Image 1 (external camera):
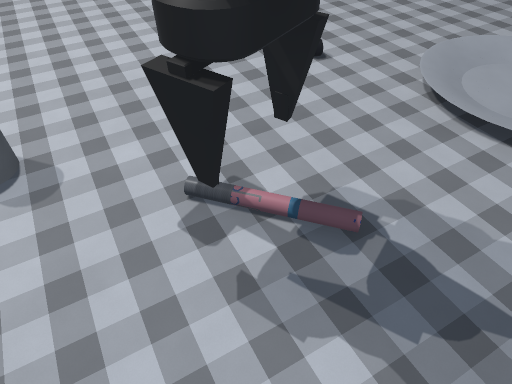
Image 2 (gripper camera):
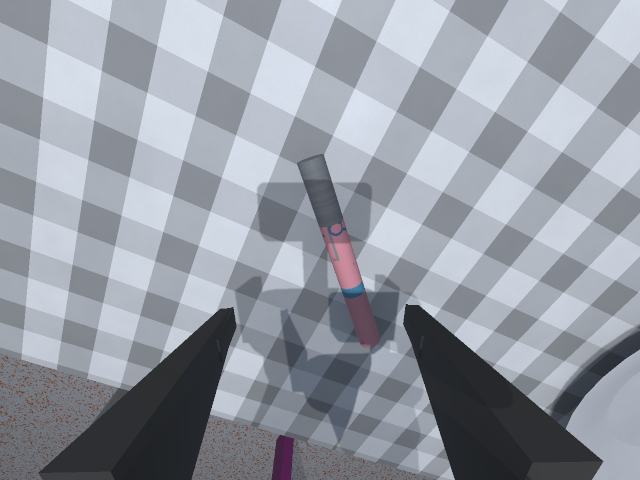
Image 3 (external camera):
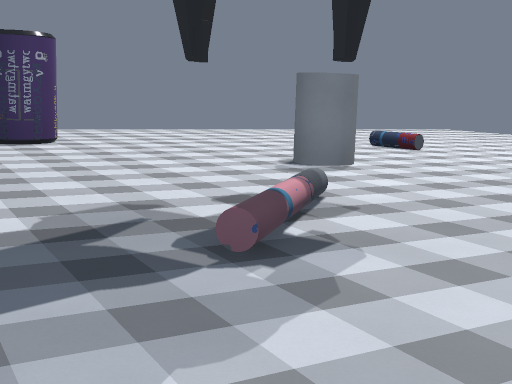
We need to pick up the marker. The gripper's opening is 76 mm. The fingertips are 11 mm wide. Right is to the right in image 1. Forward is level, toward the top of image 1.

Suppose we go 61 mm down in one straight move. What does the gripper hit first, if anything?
Nothing
